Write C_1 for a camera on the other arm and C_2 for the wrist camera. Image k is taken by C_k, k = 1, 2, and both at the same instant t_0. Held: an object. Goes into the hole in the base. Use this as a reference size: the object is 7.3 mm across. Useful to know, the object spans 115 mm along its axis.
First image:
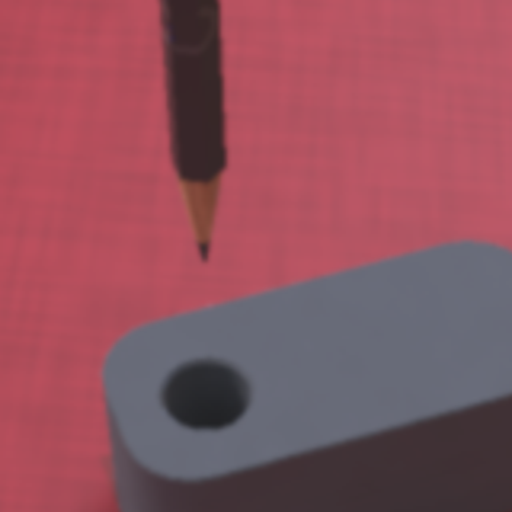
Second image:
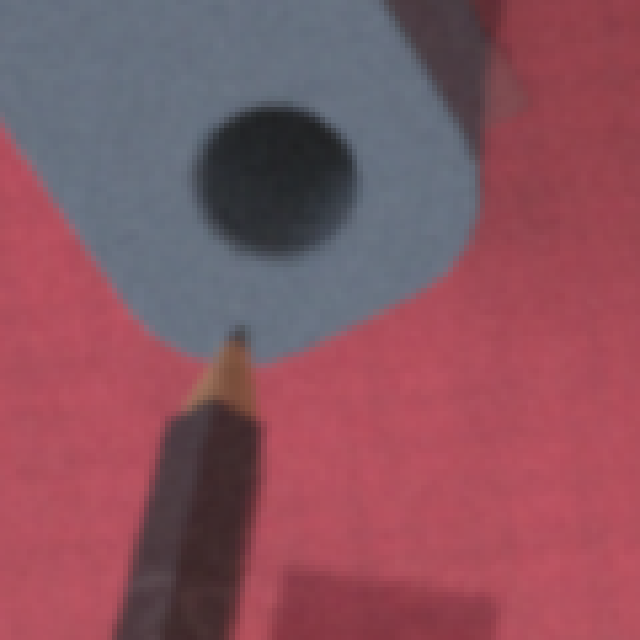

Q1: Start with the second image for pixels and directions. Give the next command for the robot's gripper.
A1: It's lined up and straight, so push it straight in.
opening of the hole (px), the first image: (207, 393)
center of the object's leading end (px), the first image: (204, 259)
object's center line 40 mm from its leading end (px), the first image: (190, 21)
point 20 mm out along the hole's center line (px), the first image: (201, 299)
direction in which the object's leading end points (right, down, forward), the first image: [0.09, 0.61, 0.79]
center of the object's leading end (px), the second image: (240, 328)
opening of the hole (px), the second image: (278, 183)
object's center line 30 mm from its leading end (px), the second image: (194, 546)
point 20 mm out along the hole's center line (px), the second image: (255, 292)
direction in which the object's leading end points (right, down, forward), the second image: [0.02, -0.50, 0.86]
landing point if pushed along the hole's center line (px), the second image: (274, 174)
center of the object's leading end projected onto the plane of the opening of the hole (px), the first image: (212, 392)

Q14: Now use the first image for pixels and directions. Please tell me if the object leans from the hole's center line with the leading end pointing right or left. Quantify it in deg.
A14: right, 0.1°
